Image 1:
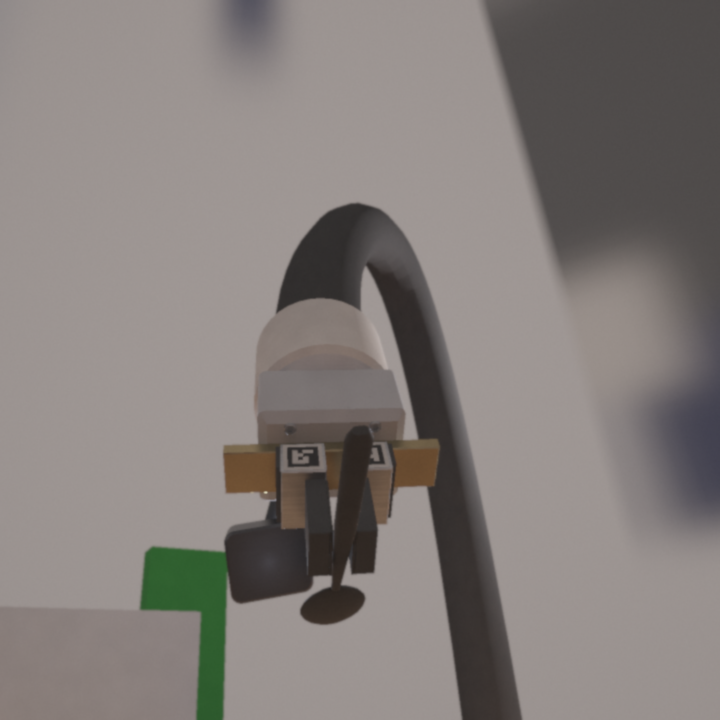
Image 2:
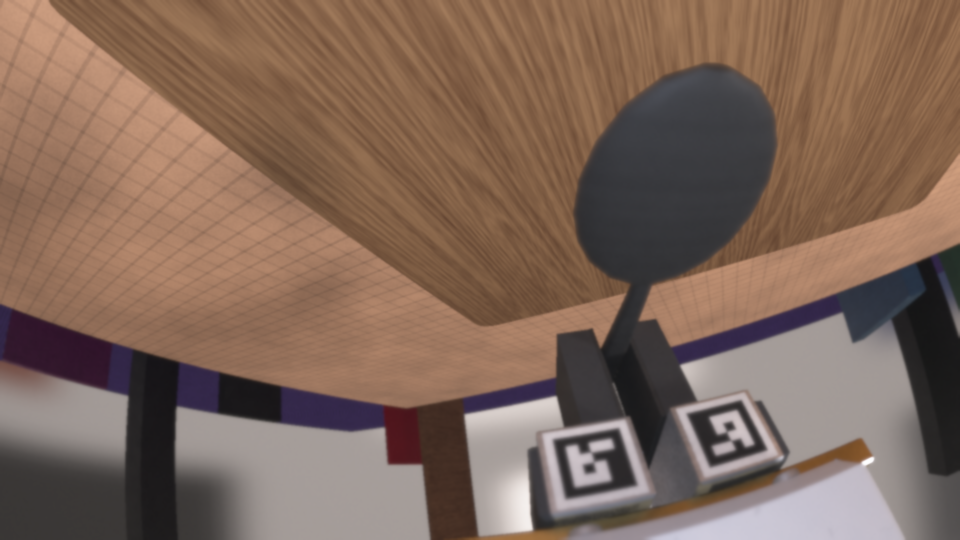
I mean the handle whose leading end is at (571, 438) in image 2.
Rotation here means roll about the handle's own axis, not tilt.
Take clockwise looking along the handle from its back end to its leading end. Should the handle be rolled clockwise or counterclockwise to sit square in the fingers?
Counterclockwise

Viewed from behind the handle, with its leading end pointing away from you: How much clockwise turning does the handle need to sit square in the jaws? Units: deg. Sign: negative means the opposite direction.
-6

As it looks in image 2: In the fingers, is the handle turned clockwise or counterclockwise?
Clockwise
